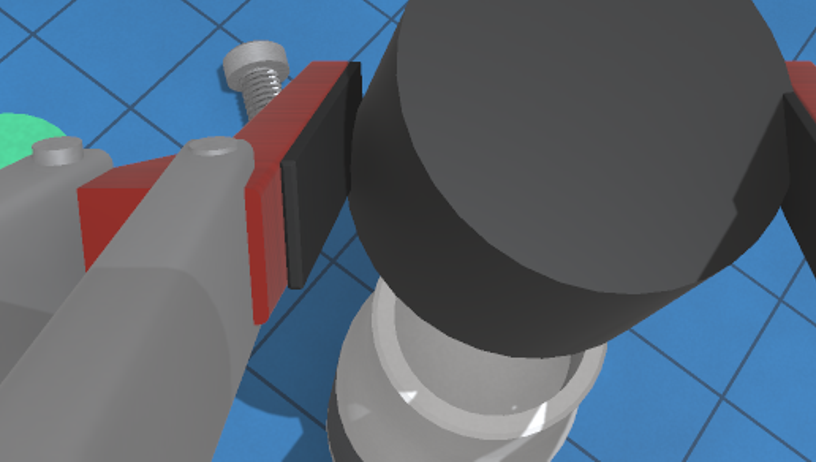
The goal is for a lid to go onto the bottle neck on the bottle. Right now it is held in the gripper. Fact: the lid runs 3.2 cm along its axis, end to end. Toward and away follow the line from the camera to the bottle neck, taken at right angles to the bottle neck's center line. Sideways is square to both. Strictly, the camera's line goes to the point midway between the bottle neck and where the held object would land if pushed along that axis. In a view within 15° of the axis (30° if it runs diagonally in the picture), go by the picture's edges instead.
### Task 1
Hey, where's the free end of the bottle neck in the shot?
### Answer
(493, 316)
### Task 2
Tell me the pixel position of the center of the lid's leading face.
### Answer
(523, 179)
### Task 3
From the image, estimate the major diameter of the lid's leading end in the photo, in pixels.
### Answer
358
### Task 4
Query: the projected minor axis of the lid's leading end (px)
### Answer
319
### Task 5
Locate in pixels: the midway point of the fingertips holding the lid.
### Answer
(561, 111)
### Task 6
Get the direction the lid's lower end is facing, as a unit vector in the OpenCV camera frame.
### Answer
[-0.33, 0.41, 0.85]
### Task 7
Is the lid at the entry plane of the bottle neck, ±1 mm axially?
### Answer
No
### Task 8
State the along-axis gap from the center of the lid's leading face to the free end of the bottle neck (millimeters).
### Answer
57
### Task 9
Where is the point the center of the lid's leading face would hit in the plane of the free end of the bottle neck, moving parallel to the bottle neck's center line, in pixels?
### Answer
(460, 314)
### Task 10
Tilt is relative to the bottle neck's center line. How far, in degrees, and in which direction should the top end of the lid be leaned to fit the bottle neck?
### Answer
7° to the left
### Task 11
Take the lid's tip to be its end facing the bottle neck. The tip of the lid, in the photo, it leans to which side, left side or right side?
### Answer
left
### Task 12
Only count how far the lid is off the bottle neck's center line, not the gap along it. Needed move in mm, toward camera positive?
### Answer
-2 mm
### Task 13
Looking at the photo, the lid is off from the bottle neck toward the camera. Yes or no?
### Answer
Yes
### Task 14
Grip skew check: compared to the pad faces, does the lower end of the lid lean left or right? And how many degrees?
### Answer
19° left
